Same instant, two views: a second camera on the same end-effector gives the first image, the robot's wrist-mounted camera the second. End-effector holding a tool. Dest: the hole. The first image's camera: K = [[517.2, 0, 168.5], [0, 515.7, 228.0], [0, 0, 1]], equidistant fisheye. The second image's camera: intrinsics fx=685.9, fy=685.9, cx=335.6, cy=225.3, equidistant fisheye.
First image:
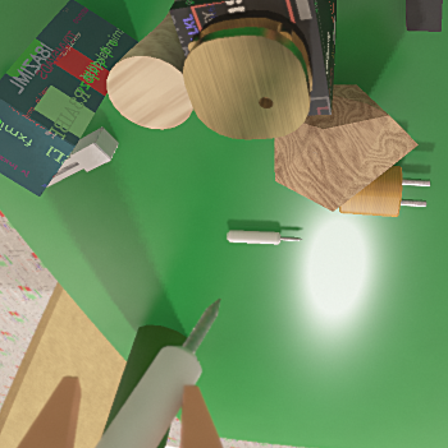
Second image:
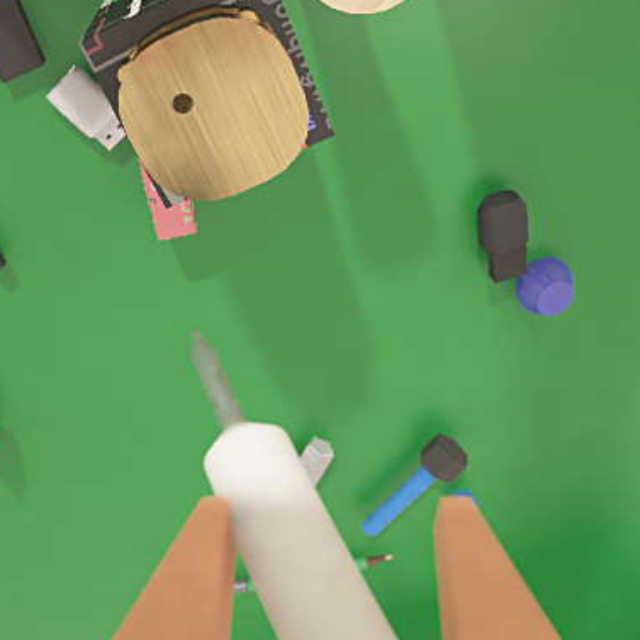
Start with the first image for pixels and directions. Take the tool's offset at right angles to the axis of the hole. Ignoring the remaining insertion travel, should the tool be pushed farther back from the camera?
Yes.
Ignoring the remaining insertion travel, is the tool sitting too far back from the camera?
No.
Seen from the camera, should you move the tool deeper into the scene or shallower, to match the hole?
Deeper
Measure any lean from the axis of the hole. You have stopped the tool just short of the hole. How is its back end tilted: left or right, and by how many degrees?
Left, 13°
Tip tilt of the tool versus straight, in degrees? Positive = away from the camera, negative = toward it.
+9°
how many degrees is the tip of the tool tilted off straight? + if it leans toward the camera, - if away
-9°
